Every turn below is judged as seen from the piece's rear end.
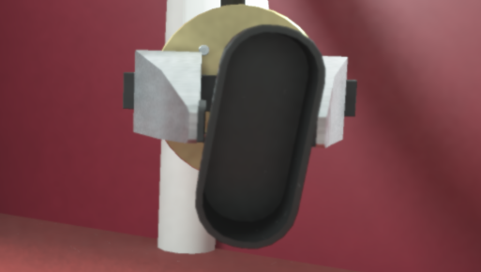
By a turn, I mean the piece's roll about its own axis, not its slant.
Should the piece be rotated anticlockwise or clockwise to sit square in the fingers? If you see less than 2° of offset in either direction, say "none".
Clockwise

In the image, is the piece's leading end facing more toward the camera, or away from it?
Toward

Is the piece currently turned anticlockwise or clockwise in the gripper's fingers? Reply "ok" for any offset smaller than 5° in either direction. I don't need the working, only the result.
Anticlockwise
